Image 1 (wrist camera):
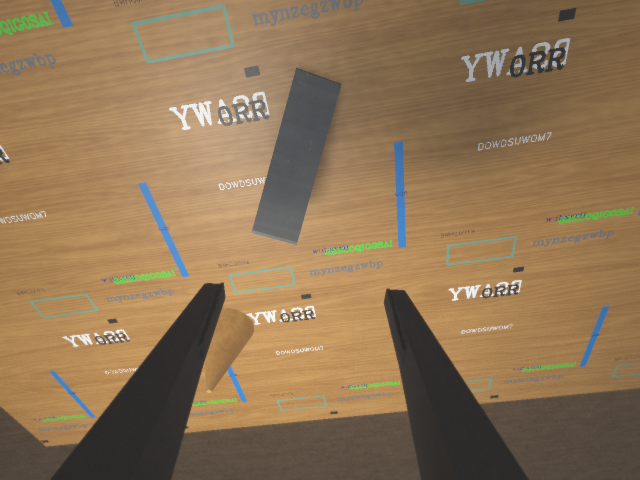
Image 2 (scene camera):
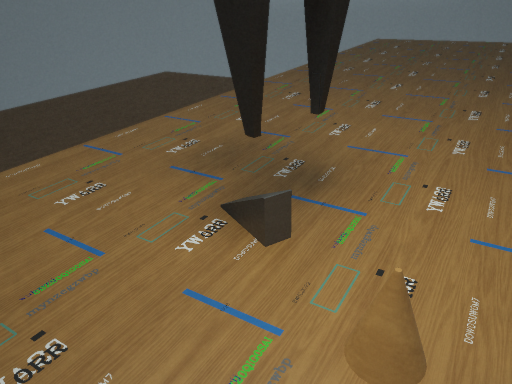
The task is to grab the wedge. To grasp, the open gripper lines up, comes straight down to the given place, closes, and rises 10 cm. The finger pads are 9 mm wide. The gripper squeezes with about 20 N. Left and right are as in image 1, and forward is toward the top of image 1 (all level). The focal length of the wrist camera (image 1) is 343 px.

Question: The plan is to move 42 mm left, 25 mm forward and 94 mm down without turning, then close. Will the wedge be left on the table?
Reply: Yes.

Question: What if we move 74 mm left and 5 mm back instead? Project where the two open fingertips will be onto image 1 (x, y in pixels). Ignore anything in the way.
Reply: (61, 298) and (222, 303)

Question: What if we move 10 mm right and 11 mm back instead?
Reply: (249, 308) and (402, 313)

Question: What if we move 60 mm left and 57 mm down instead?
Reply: (143, 226) and (266, 231)

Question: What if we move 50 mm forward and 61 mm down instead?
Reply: (236, 137) and (375, 144)

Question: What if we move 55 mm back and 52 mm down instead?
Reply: (255, 301) and (363, 305)

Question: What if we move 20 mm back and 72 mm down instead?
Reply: (254, 240) and (363, 244)

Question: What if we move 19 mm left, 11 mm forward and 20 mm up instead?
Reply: (158, 302) and (348, 308)

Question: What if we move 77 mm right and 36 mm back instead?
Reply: (389, 343) and (528, 347)
